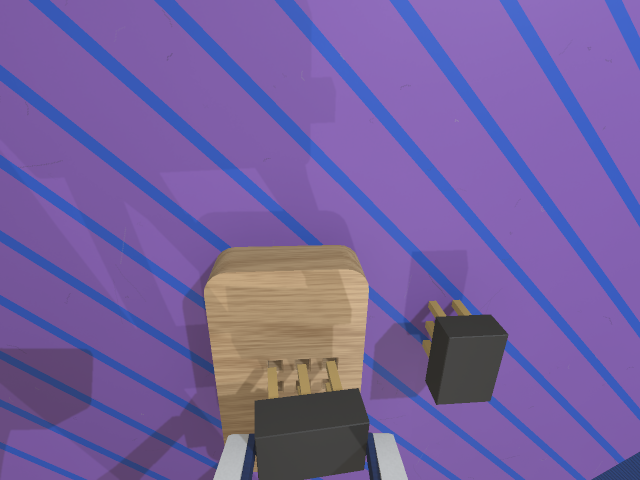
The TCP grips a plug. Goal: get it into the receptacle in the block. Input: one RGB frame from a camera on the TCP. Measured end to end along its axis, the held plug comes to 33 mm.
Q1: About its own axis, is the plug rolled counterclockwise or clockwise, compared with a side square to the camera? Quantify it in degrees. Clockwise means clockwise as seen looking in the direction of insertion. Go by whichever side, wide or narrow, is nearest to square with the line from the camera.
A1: 6.0° clockwise
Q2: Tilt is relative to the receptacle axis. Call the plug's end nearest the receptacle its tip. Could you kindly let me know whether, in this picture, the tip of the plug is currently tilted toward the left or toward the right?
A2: The tip is tilted toward the left.
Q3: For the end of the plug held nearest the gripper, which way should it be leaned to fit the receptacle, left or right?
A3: left
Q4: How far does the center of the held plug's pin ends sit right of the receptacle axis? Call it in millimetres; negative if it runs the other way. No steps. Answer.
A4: -0.4
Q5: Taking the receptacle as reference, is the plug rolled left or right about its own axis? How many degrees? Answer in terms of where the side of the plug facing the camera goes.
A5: 0.0°
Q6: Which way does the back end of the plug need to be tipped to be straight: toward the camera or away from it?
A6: The back end needs to be tipped toward the camera.
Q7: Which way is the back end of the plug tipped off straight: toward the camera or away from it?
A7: The back end is tipped away from the camera.
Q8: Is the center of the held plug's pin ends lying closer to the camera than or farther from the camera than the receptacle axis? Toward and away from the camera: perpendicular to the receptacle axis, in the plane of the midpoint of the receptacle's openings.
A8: closer
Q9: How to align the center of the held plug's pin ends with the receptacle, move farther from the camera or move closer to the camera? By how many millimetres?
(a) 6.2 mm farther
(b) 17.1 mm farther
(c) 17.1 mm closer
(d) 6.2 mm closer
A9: a
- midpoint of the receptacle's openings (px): (302, 376)
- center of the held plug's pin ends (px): (301, 378)
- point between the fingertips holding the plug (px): (311, 439)
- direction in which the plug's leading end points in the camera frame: [-0.16, -0.43, 0.89]
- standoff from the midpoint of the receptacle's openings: 7.5 mm
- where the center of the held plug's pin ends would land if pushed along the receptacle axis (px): (301, 365)
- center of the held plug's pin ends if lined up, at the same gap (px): (303, 389)
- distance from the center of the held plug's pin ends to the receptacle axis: 6.2 mm
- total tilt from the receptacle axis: 5.1°
